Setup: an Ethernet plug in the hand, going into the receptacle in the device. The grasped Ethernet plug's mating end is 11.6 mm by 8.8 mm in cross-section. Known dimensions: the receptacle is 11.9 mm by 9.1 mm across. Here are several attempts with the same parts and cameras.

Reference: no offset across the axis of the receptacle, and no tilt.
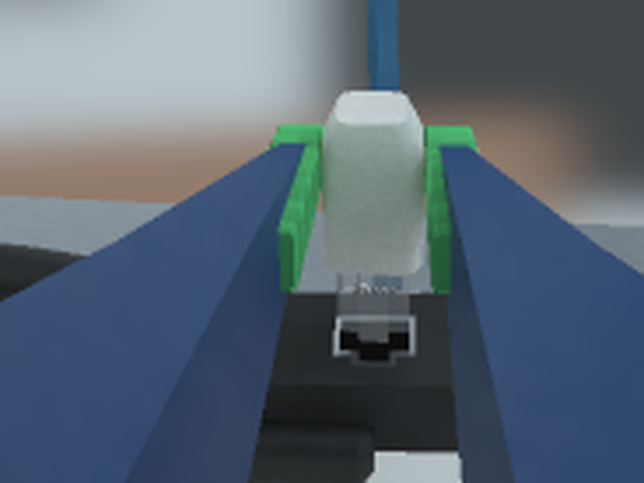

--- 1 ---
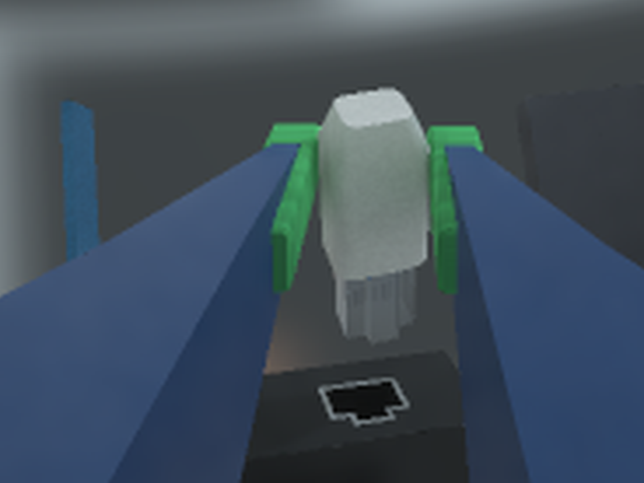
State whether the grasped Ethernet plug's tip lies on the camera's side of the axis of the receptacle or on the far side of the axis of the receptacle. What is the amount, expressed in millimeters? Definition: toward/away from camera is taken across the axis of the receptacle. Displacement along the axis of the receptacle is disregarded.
far side, 3 mm
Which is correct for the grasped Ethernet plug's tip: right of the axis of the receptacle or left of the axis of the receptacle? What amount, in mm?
right, 1 mm
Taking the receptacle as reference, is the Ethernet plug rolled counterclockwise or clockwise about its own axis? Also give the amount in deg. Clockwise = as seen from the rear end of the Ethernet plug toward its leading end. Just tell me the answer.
0°
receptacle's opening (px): (363, 397)

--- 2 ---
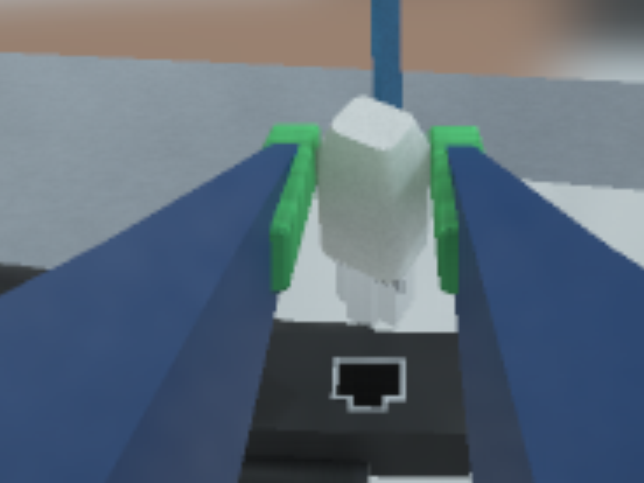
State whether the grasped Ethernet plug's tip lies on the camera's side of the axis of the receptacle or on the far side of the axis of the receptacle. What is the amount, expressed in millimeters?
far side, 1 mm
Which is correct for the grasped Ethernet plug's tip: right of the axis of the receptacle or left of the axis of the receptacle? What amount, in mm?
right, 1 mm
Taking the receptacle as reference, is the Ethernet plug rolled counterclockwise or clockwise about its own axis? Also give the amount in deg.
clockwise, 29°
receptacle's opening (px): (369, 378)

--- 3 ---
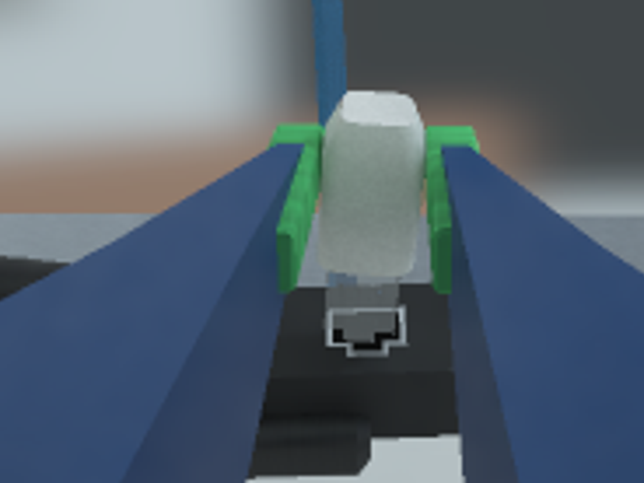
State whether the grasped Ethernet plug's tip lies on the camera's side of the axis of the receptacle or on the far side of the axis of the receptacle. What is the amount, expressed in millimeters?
camera's side, 4 mm
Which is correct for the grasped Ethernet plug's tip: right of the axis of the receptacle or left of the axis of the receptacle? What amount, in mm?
left, 1 mm
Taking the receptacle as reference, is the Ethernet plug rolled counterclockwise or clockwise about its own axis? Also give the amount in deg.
clockwise, 4°
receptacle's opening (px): (366, 326)

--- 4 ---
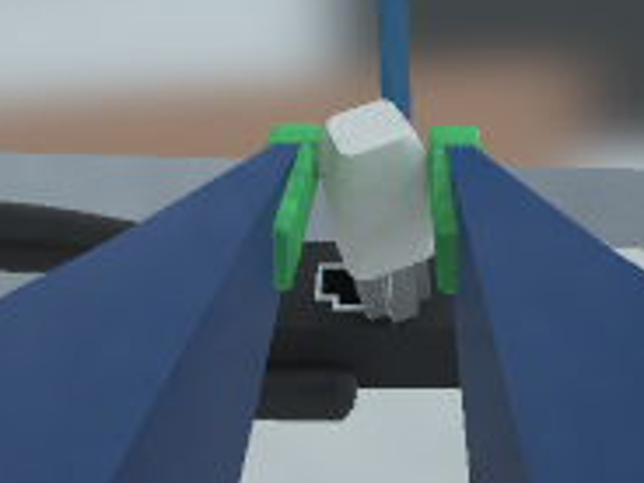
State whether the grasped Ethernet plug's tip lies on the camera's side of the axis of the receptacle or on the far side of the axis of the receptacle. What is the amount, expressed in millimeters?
camera's side, 5 mm
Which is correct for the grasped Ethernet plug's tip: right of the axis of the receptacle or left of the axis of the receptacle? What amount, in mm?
right, 7 mm
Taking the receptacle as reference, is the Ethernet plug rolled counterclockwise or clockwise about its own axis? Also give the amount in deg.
counterclockwise, 21°
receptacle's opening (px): (354, 281)

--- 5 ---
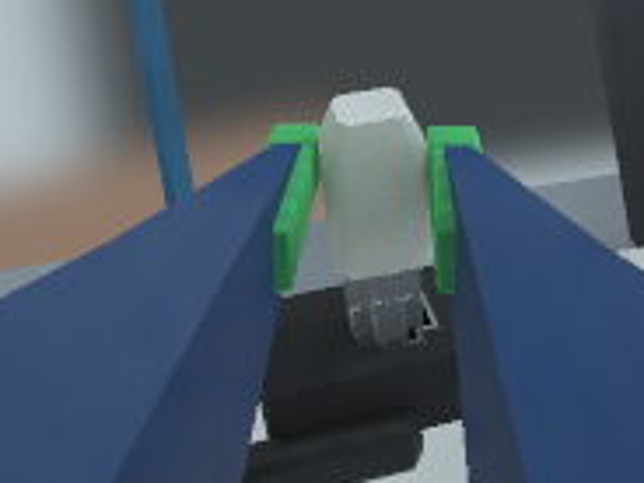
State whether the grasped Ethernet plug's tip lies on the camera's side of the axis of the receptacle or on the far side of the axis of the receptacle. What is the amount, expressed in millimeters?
camera's side, 1 mm
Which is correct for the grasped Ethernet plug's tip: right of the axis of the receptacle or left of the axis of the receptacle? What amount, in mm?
left, 1 mm
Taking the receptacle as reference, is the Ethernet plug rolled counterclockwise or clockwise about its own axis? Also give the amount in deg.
clockwise, 3°
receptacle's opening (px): (392, 317)
